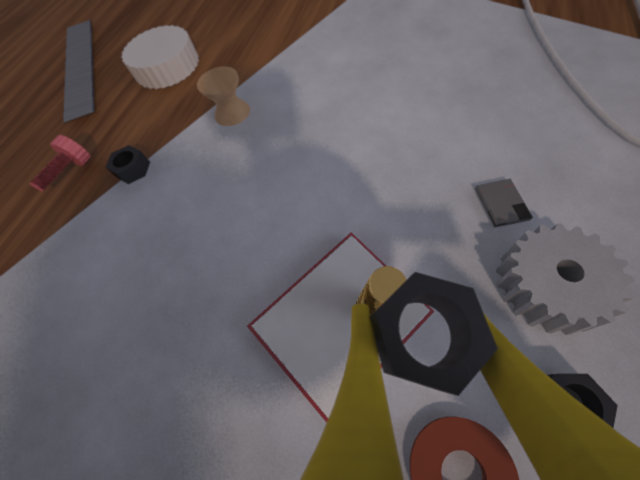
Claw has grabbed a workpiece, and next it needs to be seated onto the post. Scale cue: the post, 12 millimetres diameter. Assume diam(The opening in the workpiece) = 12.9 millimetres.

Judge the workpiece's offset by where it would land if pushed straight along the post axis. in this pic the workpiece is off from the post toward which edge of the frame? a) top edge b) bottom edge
b

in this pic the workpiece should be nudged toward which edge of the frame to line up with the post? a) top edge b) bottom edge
a

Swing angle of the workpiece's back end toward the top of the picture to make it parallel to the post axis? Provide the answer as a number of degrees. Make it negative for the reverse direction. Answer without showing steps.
0.0

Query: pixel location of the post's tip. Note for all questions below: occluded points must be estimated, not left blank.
[388, 284]

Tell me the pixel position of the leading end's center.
[419, 333]

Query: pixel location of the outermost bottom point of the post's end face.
[390, 304]

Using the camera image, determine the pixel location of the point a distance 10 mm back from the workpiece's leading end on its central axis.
[434, 329]

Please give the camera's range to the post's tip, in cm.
9.7 cm

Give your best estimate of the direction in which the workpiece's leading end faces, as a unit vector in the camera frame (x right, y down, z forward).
[0.01, 0.35, 0.94]

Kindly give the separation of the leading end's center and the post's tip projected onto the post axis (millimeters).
23.2 mm

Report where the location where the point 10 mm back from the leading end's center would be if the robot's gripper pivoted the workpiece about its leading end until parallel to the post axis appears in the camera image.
[434, 329]
